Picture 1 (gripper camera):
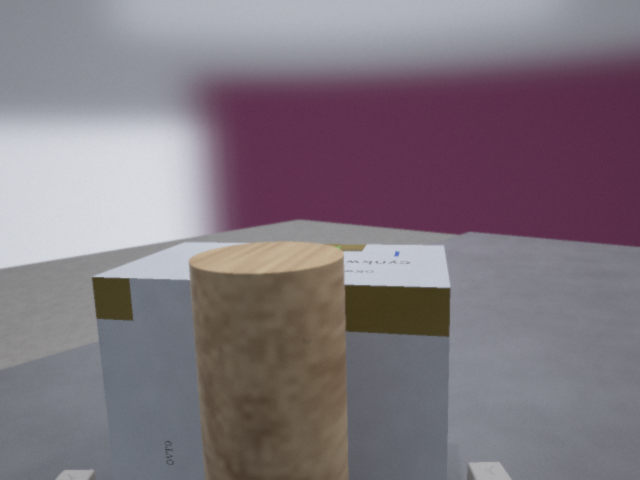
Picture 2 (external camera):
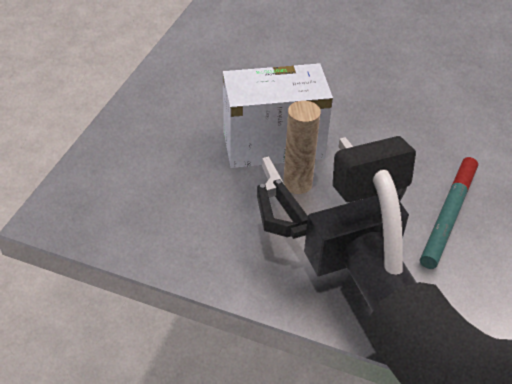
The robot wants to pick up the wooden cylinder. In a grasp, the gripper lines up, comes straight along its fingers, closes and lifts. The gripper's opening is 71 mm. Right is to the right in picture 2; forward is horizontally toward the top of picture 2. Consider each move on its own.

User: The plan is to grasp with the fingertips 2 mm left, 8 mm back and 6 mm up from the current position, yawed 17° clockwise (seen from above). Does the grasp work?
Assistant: No

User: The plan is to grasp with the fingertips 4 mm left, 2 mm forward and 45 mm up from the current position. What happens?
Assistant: It's held firmly, and lifts cleanly.

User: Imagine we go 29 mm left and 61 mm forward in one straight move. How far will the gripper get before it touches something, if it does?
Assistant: About 28 mm

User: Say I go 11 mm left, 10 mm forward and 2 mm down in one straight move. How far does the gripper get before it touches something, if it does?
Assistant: All the way

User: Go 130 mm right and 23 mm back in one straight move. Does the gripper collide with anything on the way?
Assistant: No

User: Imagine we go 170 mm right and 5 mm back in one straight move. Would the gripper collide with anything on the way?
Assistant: No
